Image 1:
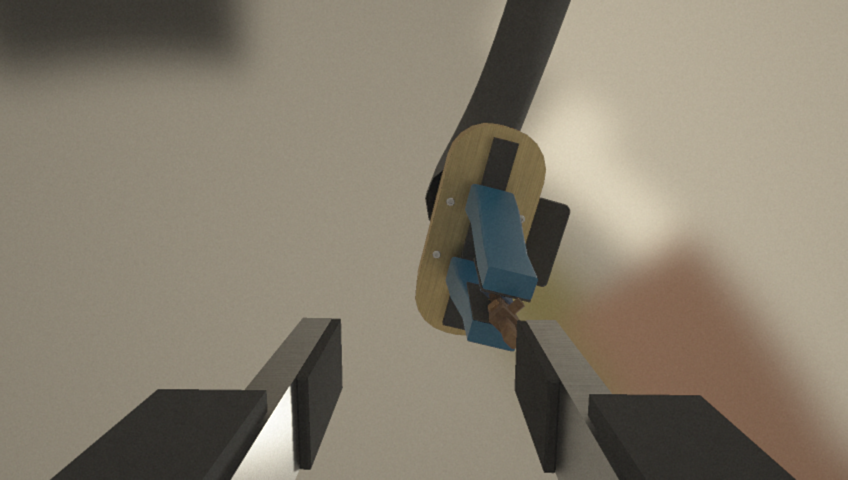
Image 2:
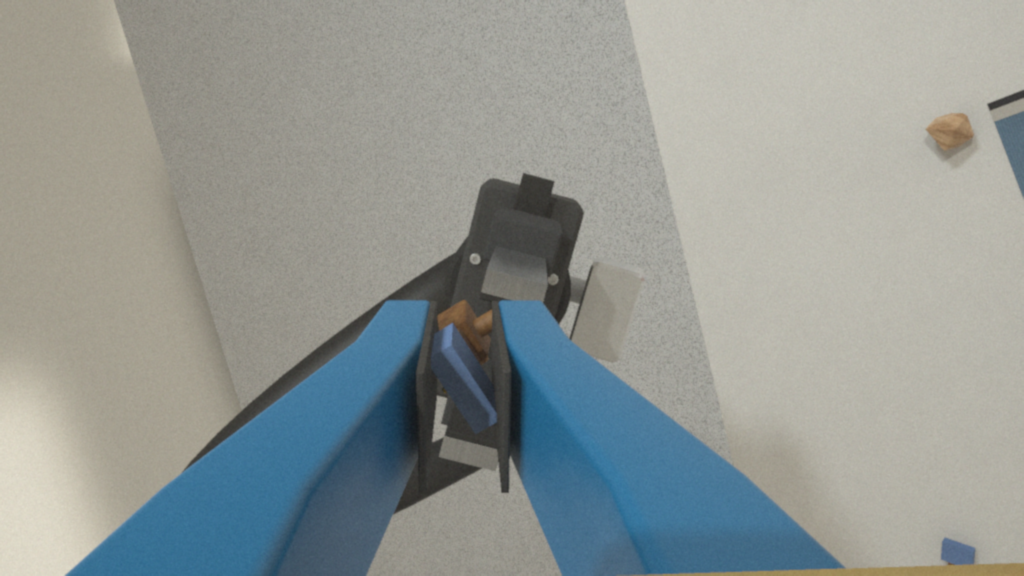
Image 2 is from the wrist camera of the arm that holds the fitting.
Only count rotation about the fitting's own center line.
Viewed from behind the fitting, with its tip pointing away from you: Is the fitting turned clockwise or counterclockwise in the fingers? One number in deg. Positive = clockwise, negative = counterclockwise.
-32

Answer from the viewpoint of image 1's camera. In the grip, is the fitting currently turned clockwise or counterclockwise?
Clockwise

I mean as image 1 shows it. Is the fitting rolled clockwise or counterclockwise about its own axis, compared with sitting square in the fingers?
Clockwise
